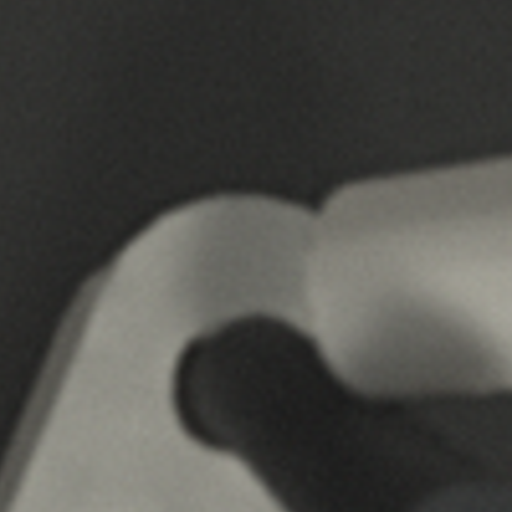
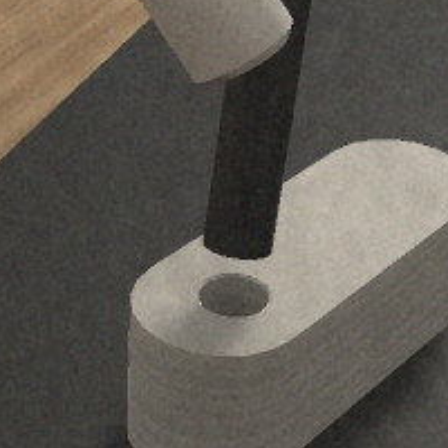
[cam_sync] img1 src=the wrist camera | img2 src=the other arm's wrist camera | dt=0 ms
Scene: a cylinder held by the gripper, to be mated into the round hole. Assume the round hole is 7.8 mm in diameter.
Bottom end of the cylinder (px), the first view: (257, 379)
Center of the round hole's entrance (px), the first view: (233, 386)
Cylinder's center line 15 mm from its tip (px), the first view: (317, 435)
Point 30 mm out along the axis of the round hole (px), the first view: (371, 344)
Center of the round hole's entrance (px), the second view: (233, 294)
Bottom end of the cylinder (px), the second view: (237, 246)
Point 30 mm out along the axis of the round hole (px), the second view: (251, 51)
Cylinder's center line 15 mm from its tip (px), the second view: (257, 114)
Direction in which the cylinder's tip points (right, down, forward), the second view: [-0.15, 0.94, 0.30]
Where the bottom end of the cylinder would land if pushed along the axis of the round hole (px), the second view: (234, 294)
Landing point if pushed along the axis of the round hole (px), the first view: (233, 386)

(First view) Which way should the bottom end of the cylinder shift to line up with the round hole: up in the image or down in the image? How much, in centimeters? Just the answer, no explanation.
0.0 cm

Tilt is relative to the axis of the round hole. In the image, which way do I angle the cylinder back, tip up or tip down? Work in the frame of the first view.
Tip down

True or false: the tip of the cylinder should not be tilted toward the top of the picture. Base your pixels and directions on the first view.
True

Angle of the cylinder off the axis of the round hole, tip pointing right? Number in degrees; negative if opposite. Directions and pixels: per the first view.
1.3
